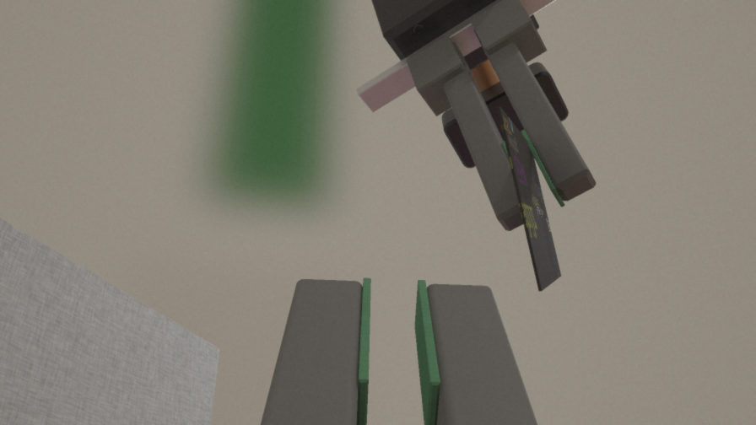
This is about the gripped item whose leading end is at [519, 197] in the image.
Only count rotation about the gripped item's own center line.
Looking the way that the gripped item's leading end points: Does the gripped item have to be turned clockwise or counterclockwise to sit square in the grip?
clockwise
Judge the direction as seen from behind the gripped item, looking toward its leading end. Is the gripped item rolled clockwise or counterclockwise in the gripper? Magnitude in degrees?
counterclockwise, 15°
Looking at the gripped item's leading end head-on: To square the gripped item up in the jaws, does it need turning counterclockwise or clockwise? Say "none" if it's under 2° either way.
counterclockwise
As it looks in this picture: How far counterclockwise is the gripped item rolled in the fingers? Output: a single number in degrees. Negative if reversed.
-15
